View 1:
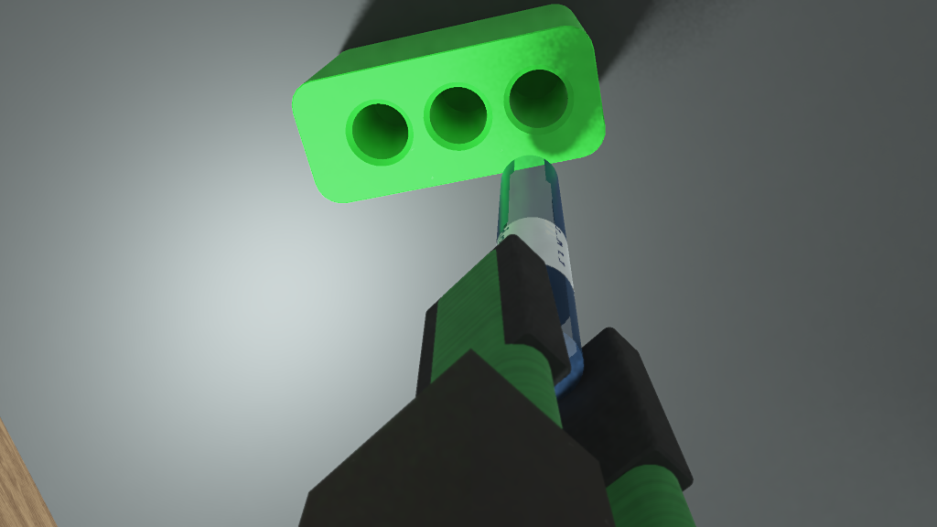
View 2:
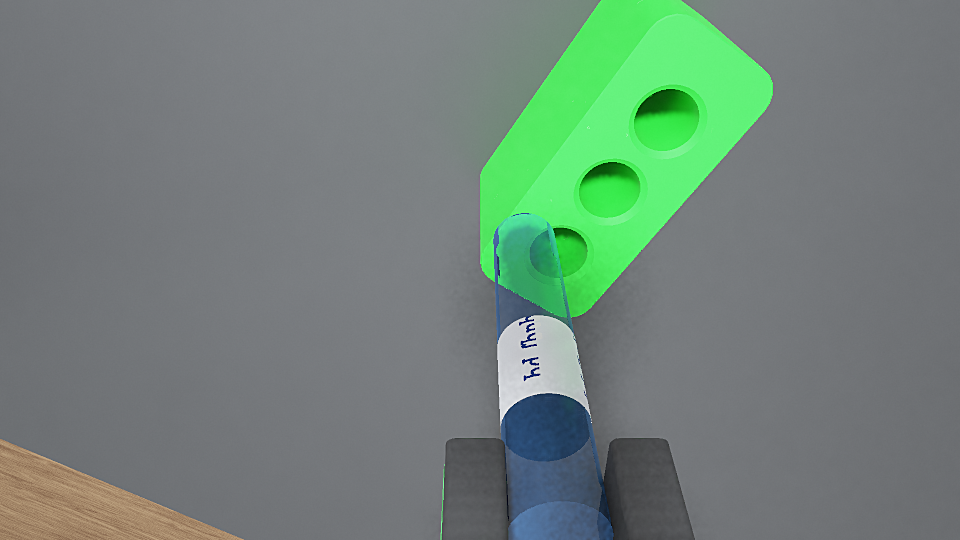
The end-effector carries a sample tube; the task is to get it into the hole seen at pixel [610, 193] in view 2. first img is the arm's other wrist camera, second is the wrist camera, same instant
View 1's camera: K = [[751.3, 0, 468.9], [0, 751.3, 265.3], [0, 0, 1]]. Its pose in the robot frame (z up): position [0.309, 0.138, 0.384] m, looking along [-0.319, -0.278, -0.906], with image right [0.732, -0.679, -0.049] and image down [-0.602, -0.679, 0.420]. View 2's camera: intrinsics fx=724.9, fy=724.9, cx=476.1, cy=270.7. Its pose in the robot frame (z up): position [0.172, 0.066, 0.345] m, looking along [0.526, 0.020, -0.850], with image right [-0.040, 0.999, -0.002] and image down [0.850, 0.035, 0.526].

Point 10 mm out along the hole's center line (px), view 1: (455, 125)
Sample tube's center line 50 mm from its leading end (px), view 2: (537, 351)
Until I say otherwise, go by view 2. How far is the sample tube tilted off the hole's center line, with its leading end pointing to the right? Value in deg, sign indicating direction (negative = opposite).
0
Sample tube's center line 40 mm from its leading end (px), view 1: (531, 235)
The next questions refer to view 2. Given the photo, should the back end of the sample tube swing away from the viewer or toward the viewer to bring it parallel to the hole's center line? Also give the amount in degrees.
Away, 1°
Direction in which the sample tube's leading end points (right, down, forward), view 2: [0.00, -0.51, 0.86]
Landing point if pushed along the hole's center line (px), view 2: (520, 209)
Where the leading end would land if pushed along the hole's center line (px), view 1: (528, 163)
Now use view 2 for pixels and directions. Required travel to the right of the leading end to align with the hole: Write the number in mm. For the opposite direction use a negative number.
26.2
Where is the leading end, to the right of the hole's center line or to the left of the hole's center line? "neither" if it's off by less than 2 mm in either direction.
Left
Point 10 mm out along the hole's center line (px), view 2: (616, 208)
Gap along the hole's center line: 17.8 mm
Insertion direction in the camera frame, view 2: [0.00, -0.53, 0.85]
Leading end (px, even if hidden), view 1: (529, 181)
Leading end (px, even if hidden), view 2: (523, 239)
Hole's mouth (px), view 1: (457, 117)
